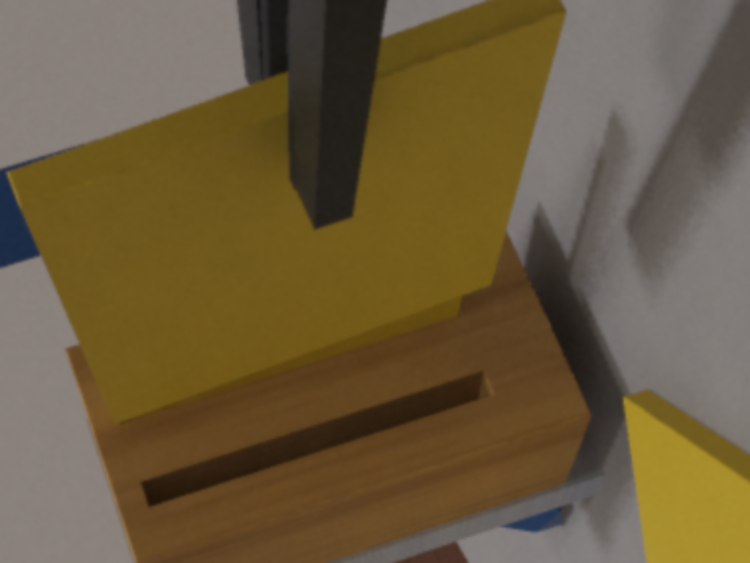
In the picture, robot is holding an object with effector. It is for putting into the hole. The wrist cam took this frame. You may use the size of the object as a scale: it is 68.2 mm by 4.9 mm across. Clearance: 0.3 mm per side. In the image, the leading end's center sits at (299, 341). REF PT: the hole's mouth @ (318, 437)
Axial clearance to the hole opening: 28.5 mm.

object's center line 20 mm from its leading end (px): (297, 290)
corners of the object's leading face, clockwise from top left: (104, 399), (479, 260), (491, 285), (114, 424)
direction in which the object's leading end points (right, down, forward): [0.02, 0.20, 0.98]
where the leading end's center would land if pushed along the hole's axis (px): (302, 418)

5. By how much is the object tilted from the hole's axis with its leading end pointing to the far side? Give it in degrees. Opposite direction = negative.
7

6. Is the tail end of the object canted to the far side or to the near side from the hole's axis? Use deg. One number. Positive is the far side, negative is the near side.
-7

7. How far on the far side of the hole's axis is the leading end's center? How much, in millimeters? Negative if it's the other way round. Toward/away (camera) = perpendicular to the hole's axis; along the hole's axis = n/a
4.2

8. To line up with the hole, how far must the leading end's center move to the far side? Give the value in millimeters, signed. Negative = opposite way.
-4.2

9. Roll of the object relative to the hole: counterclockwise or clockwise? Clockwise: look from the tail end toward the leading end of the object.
counterclockwise

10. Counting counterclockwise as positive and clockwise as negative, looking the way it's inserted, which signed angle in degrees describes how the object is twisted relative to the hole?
2°

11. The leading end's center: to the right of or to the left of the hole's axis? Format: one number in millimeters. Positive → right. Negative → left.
-2.9
